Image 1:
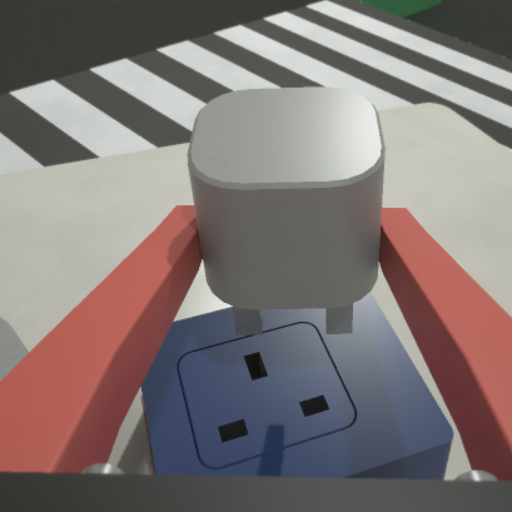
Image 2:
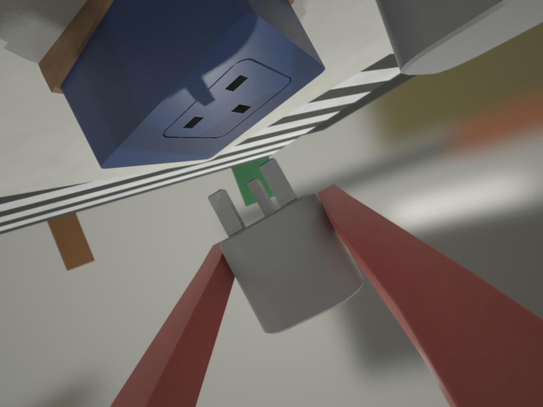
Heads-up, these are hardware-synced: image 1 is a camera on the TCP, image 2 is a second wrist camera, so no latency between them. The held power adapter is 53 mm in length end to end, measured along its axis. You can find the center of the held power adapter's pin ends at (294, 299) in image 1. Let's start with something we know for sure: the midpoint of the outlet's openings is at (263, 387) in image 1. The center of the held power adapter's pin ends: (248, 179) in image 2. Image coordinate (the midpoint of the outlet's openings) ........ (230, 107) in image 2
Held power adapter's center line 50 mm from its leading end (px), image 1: (286, 142)
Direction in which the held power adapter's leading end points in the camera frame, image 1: [0.05, 0.81, 0.58]
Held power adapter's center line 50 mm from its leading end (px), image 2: (310, 292)
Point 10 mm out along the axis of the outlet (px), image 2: (242, 130)
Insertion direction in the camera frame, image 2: [-0.47, -0.88, 0.04]
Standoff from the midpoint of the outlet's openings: 25 mm
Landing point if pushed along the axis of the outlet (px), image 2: (219, 124)
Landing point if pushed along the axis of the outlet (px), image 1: (294, 362)
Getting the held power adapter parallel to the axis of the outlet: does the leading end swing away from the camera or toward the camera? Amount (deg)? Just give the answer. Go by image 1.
Toward, 2°
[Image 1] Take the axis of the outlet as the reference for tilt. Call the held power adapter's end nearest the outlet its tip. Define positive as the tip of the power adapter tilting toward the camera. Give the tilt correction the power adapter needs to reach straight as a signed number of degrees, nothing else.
2
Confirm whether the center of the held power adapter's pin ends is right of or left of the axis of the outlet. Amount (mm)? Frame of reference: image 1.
Right, 9 mm
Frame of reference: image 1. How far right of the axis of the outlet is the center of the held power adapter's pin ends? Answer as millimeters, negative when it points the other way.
9
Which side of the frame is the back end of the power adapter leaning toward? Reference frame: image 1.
Left
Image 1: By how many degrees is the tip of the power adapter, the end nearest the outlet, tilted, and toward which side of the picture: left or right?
2° to the right
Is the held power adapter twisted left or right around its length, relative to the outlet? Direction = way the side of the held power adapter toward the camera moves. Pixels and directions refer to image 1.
Left
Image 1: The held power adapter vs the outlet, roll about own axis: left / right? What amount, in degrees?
Left, 19°
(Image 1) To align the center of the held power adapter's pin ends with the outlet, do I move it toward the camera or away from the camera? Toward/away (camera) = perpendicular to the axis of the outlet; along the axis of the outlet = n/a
Toward
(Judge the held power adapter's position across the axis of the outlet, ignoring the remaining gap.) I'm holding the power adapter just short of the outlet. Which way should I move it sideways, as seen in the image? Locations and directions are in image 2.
Right.
